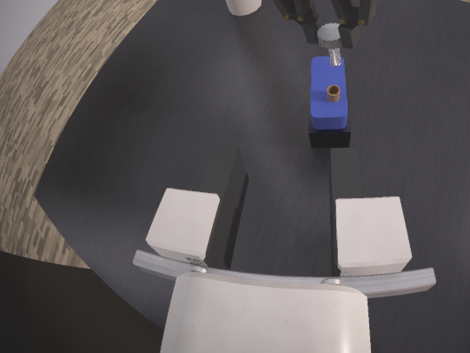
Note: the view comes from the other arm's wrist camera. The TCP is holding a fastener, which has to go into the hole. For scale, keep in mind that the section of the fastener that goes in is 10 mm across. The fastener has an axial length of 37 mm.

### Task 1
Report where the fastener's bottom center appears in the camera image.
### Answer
(335, 62)
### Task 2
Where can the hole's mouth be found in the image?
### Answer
(333, 90)
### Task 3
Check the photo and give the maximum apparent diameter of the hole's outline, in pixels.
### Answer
11 px
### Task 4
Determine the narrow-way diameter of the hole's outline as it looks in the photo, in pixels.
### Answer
9 px
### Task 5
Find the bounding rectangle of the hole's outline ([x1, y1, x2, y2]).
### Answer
[328, 85, 338, 94]
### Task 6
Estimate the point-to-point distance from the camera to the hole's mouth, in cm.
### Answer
27.2 cm
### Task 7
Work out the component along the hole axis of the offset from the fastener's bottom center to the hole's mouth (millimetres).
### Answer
39.0 mm
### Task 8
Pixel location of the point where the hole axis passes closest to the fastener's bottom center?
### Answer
(333, 65)
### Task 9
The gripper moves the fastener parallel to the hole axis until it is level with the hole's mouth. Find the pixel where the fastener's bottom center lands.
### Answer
(335, 87)
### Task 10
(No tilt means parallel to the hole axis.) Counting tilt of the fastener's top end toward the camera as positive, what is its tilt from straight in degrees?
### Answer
-4°
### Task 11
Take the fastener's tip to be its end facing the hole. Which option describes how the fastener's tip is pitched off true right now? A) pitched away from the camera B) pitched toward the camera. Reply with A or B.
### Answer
B
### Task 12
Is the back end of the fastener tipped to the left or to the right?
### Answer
left
